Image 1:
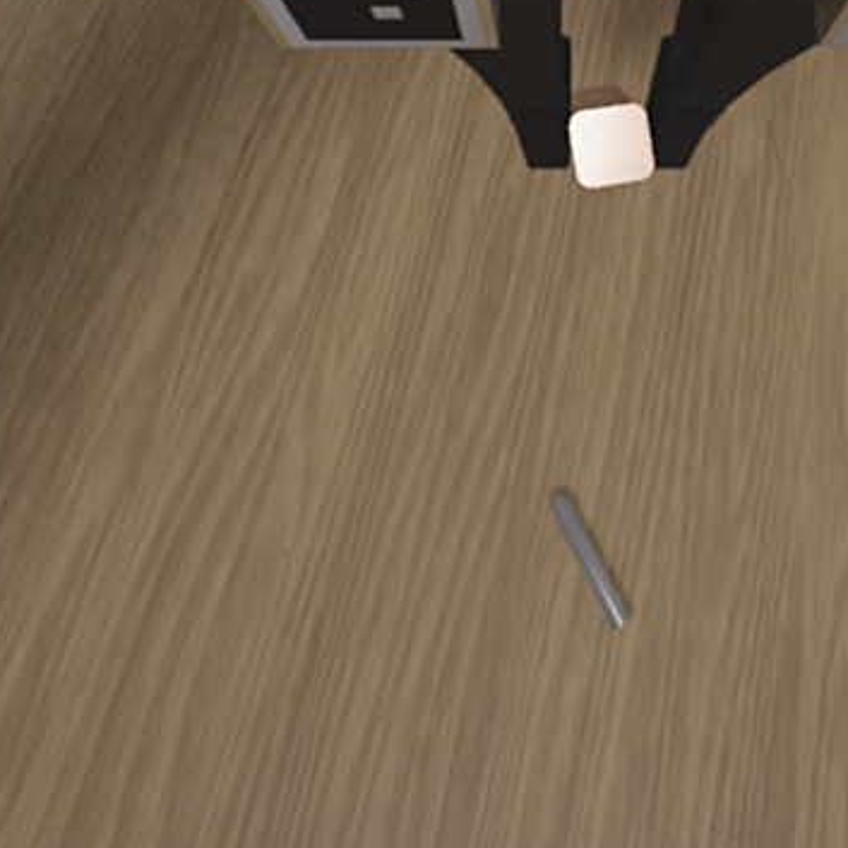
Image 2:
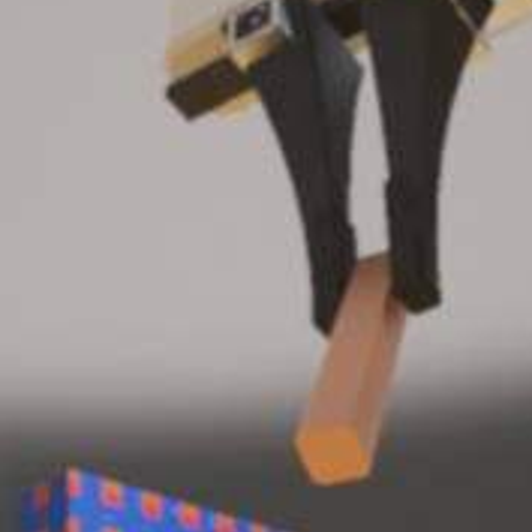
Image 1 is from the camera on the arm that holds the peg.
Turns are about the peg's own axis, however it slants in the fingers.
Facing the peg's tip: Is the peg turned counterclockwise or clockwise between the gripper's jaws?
Clockwise
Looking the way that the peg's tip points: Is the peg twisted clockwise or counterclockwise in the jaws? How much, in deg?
8.9° counterclockwise
